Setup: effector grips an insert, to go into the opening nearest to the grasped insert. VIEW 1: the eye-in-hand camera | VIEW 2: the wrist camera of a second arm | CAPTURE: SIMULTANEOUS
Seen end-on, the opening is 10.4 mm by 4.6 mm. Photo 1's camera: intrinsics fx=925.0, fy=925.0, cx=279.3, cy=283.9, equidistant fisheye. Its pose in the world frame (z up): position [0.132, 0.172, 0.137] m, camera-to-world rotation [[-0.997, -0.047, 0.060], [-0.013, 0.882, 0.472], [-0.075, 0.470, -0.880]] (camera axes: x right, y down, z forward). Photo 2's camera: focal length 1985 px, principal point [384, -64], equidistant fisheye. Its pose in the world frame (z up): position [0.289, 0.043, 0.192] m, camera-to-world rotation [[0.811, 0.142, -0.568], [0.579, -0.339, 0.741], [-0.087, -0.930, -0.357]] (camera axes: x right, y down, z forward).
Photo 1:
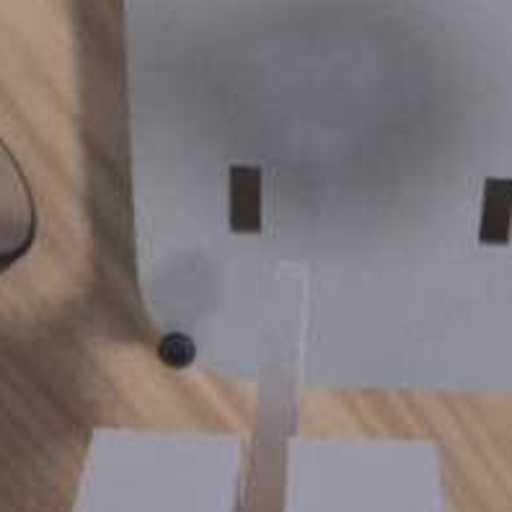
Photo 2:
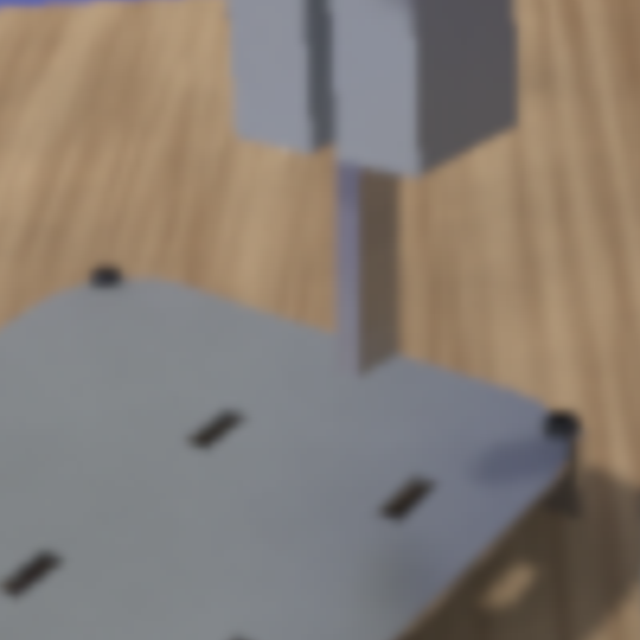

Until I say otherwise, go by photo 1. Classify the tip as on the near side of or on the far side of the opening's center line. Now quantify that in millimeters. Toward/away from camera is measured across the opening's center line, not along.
Far side, 2.6 mm
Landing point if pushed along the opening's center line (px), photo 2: [379, 468]

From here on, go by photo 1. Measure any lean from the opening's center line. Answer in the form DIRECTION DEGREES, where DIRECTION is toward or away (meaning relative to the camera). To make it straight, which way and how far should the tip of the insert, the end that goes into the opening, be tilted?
away 10

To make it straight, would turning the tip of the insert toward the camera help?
No
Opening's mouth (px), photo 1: [244, 200]
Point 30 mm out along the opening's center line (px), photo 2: [389, 324]
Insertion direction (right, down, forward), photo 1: [0.08, -0.47, 0.88]
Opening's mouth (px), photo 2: [407, 498]

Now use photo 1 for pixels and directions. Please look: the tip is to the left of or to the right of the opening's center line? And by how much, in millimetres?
Right, 8.5 mm

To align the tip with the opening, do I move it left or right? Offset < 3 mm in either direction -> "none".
Left
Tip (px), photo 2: [367, 362]
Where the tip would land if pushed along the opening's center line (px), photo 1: [299, 228]
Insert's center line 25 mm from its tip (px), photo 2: [369, 199]
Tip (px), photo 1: [291, 292]
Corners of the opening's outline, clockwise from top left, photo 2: [373, 512], [414, 475], [440, 483], [399, 522]
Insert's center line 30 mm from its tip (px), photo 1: [271, 477]
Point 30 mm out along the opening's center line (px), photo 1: [215, 304]

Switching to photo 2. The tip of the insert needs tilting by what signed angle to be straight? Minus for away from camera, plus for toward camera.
-8°

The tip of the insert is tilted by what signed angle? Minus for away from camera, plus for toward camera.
+8°

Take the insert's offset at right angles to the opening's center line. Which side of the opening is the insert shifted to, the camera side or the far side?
The far side, 8.1 mm.

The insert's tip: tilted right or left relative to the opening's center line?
Left

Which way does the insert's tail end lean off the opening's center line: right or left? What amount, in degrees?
Right, 6°
